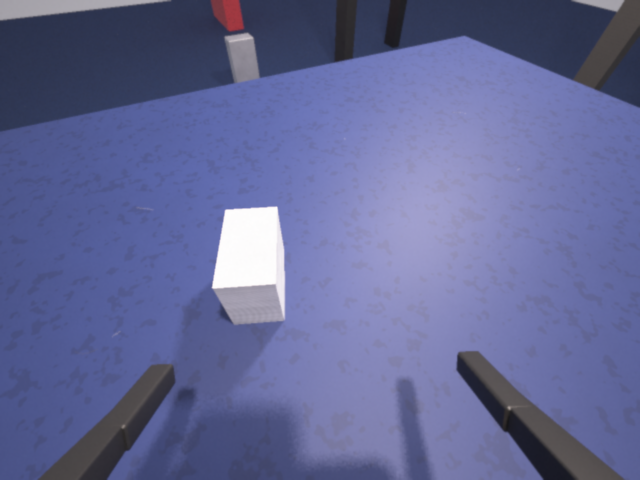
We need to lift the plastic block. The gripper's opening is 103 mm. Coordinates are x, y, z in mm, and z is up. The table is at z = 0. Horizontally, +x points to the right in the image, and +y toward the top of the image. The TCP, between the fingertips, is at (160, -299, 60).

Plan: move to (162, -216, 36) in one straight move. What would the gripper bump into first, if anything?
The plastic block

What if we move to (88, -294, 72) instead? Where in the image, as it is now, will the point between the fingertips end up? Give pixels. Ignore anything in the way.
(109, 341)

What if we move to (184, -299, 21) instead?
(368, 390)

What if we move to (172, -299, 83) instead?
(354, 345)
